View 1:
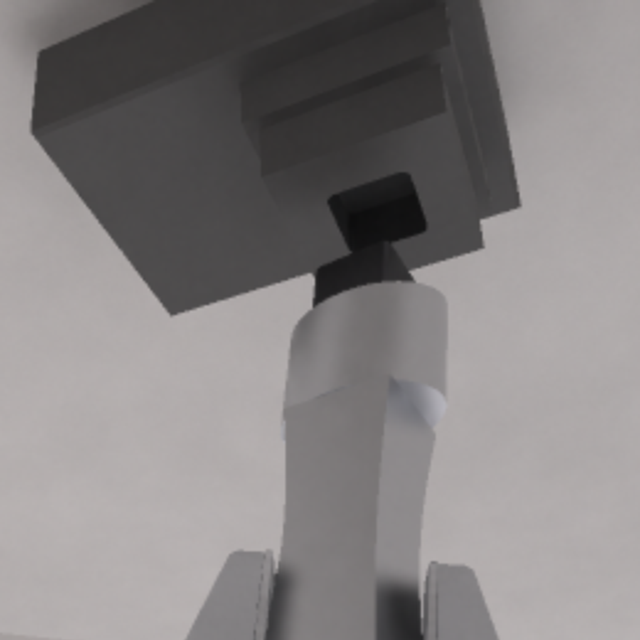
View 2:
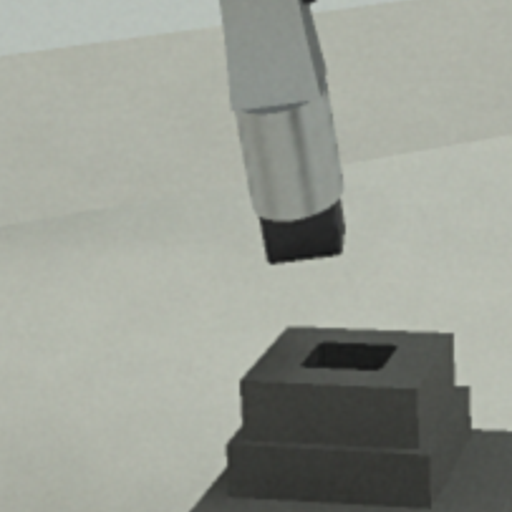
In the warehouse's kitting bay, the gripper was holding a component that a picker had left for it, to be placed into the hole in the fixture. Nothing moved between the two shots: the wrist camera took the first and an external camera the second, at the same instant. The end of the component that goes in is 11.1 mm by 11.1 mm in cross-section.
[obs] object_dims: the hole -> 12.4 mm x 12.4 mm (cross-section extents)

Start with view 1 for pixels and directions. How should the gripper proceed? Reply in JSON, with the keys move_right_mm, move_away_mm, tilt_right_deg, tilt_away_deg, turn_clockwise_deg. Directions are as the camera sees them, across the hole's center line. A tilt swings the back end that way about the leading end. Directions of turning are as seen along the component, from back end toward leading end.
{"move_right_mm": 2.0, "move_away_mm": 5.2, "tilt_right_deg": 7, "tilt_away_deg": 4, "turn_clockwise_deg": 11}
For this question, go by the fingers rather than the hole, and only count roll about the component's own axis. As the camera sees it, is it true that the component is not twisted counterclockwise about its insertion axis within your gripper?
No
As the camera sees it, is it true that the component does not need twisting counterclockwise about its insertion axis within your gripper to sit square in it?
Yes
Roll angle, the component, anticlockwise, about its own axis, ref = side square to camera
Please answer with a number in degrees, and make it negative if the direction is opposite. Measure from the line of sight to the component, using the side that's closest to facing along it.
31
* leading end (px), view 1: (370, 280)
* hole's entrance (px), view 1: (378, 214)
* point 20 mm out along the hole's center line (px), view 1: (389, 323)
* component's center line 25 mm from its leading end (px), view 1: (359, 429)
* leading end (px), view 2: (307, 247)
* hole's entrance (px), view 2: (349, 356)
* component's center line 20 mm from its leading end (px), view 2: (284, 116)
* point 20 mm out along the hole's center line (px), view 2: (344, 225)
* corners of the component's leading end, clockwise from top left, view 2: (274, 240), (344, 230), (341, 255), (269, 265)
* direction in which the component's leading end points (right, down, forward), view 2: [0.14, 0.90, 0.42]
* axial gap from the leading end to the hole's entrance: 1.67 cm
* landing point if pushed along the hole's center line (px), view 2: (312, 356)
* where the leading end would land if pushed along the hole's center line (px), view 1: (361, 188)
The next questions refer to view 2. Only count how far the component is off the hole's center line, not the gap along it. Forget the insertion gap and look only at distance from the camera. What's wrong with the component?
Too far from the camera.
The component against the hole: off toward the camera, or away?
away
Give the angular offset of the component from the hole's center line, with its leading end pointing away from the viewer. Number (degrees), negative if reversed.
4
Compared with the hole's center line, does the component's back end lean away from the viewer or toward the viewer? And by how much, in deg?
4° toward
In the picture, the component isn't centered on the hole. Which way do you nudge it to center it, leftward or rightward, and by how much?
Rightward, 5.6 mm
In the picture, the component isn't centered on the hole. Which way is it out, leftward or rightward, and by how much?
Leftward, 5.6 mm
